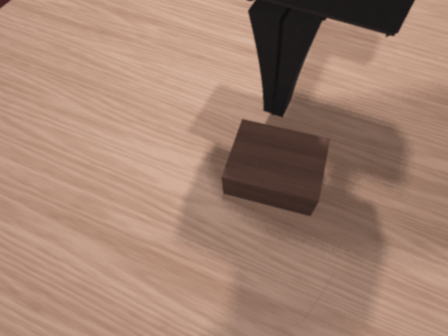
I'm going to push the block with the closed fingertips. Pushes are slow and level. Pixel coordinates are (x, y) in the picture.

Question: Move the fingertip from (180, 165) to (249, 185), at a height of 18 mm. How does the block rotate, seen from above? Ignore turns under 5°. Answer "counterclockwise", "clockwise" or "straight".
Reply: counterclockwise
